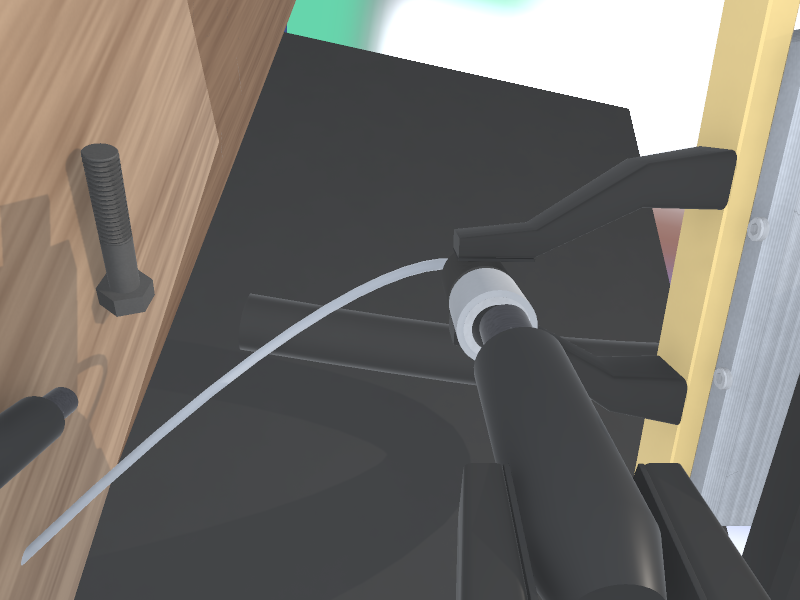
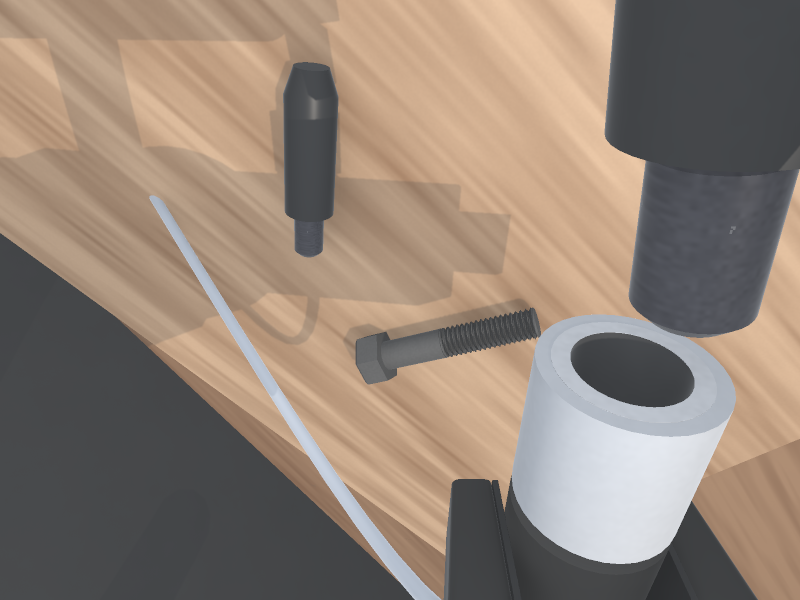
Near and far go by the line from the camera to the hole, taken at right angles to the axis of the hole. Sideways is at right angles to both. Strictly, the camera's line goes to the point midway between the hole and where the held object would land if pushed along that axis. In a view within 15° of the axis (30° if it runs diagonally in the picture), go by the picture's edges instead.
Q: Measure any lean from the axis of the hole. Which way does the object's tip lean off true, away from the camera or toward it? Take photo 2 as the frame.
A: Away
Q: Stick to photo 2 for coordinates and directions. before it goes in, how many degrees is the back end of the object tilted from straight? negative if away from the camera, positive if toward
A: +5°
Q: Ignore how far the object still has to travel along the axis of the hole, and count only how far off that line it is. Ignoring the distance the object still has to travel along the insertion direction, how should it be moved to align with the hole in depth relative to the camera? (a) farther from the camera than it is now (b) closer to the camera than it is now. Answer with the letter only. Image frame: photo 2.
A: b
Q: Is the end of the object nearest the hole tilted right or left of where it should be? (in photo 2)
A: right
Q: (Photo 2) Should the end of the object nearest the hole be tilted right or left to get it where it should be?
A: left
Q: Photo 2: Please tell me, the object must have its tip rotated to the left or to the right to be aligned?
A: To the left.
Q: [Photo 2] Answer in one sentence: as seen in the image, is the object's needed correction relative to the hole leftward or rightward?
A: Its needed correction is leftward.
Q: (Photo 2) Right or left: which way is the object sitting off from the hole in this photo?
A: right
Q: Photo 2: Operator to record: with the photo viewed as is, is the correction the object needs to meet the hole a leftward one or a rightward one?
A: Leftward
